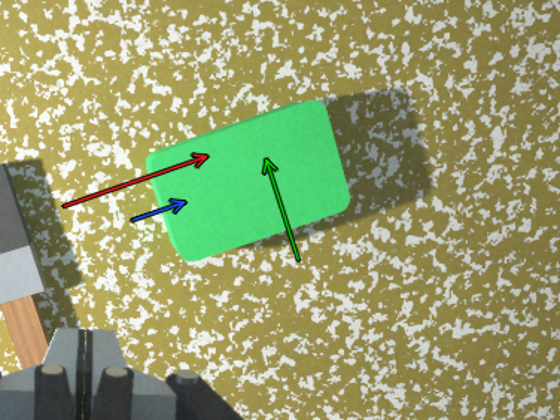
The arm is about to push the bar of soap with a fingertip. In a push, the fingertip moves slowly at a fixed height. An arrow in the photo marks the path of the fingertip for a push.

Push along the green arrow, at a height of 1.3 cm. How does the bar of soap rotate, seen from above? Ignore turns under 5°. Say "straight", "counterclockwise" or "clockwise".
counterclockwise
